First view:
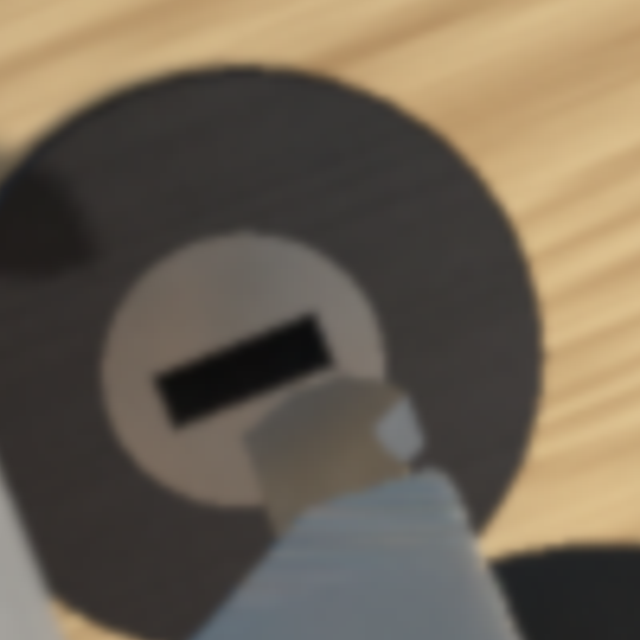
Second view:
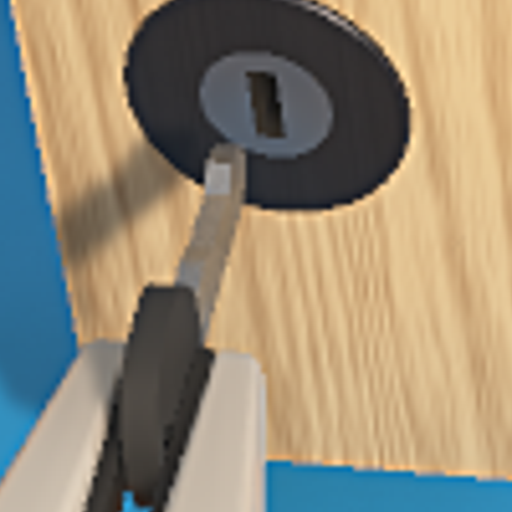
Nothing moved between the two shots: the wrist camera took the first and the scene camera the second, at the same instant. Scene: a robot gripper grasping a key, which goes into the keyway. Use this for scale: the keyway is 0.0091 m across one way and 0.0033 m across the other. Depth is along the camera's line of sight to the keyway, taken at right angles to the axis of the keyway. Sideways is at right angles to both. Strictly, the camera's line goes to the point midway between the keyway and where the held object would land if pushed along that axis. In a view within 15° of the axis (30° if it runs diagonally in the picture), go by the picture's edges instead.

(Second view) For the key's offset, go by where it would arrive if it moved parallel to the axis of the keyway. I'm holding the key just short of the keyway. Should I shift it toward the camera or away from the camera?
I should shift it away from the camera.
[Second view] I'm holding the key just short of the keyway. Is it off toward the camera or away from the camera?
It's off toward the camera.
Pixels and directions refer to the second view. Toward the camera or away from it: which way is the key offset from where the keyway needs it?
Toward
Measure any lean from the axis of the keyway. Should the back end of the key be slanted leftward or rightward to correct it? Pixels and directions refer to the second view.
It should be slanted leftward.
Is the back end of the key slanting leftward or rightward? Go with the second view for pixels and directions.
It slants rightward.
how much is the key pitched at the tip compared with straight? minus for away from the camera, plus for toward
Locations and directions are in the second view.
-2°
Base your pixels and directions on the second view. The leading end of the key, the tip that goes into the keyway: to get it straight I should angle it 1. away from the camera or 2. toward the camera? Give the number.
2
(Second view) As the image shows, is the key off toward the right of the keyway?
No
